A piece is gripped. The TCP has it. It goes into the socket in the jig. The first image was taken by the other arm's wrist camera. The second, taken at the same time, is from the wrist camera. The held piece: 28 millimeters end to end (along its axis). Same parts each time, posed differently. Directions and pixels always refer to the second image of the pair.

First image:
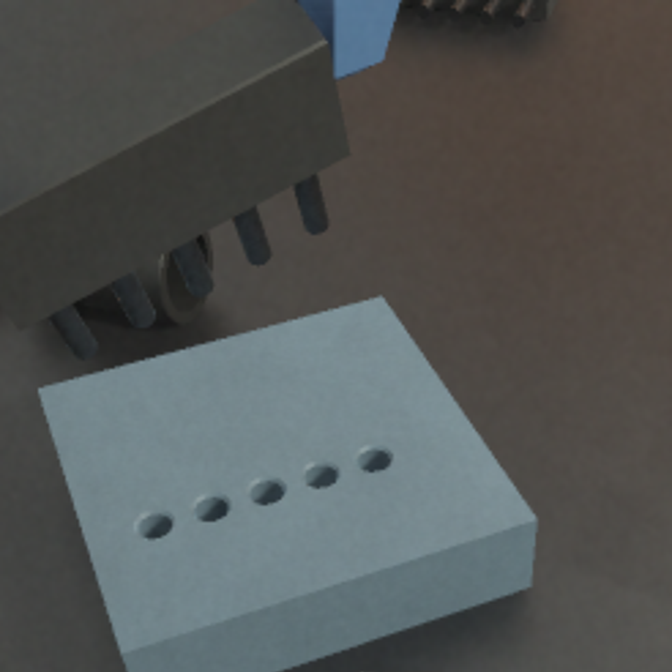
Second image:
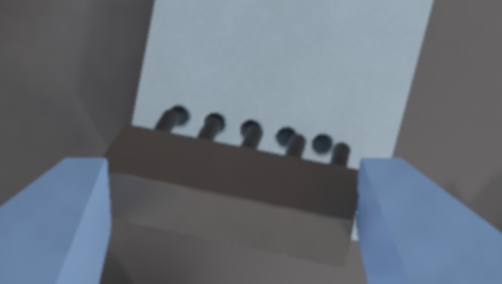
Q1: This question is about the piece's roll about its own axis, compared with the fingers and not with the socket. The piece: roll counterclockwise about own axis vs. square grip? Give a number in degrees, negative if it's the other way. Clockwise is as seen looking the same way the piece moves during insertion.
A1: -5
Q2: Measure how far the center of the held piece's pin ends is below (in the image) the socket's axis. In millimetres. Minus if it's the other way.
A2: -7.4
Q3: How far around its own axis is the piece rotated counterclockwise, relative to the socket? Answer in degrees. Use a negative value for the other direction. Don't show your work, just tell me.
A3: 5
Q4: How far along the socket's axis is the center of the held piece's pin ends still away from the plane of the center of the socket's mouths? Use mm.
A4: 28.5 mm

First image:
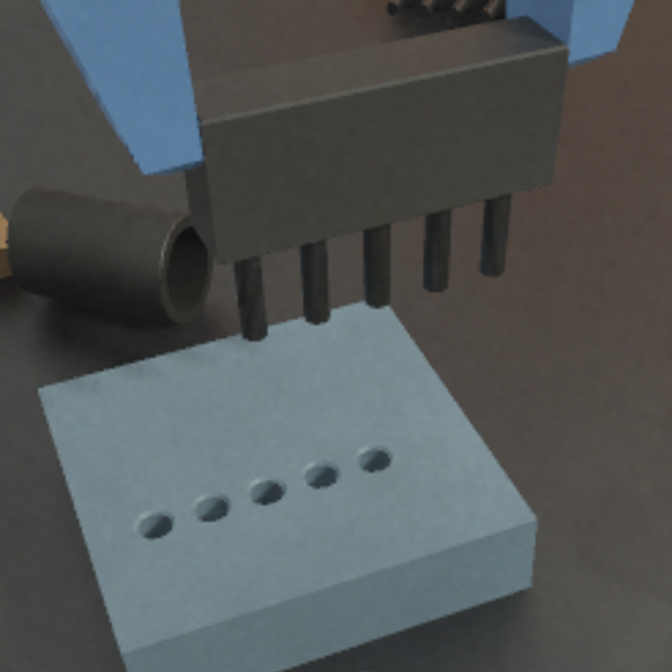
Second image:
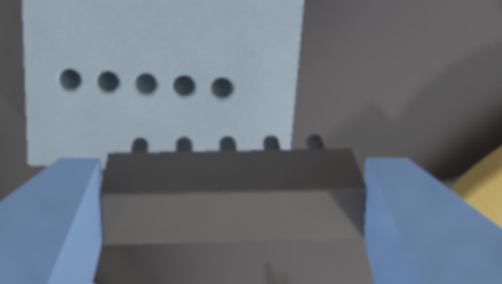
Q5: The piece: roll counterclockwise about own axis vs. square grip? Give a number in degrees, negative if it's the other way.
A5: 0
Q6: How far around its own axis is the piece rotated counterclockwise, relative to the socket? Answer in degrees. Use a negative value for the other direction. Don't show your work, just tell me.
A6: 3
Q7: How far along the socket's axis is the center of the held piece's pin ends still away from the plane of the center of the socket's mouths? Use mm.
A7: 25.7 mm

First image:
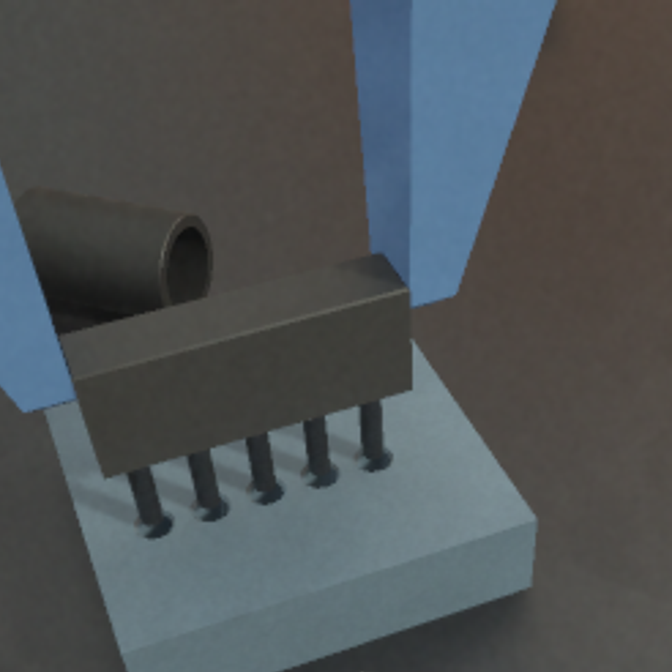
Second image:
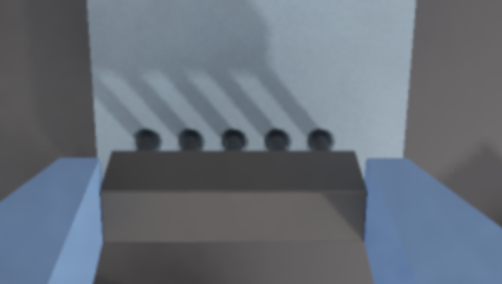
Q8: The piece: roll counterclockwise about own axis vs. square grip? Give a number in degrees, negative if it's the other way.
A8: 0
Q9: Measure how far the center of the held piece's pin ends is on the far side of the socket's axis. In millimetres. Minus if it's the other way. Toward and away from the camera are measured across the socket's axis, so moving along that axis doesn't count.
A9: 0.0
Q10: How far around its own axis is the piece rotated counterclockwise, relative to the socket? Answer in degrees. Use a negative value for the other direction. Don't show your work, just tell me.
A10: 0
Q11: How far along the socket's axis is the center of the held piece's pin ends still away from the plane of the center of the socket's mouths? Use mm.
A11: 1.1 mm

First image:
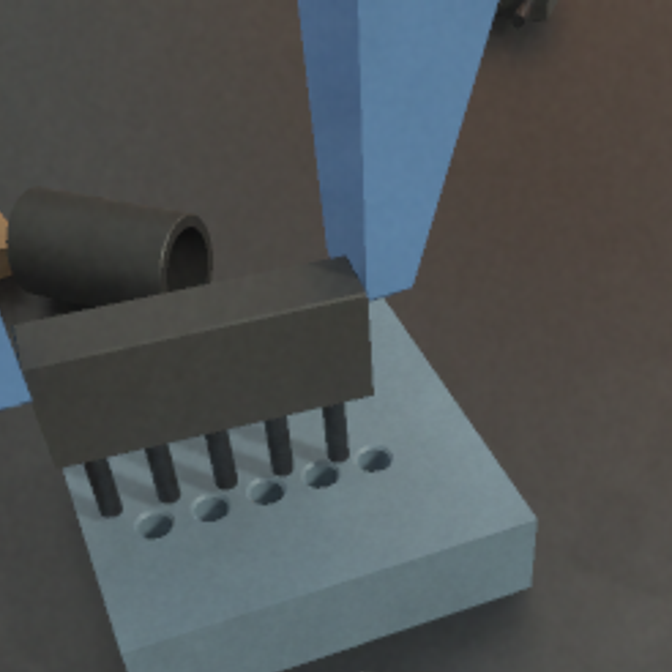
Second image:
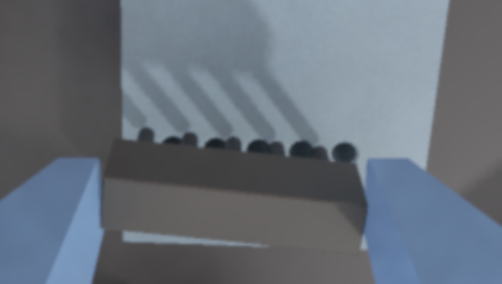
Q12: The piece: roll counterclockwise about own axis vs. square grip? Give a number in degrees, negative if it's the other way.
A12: -7
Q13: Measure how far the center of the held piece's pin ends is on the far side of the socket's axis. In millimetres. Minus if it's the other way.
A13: -2.4
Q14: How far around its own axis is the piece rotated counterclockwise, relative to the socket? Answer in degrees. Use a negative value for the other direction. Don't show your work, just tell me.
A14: -4
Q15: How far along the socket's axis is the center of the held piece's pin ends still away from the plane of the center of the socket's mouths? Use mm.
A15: 1.6 mm
